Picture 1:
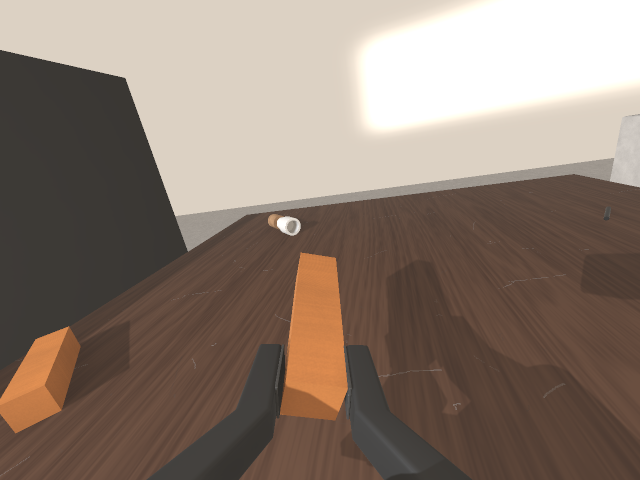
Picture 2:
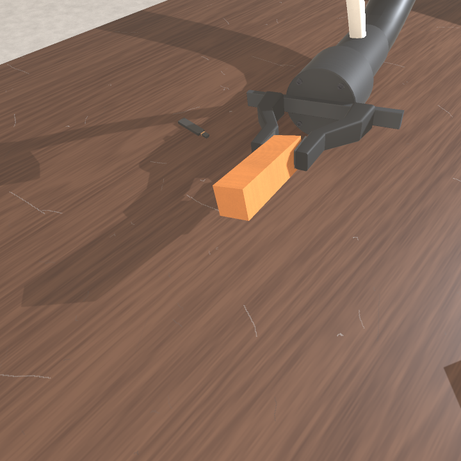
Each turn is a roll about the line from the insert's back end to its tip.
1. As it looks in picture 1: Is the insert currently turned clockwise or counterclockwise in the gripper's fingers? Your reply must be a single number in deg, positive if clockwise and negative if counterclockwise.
9
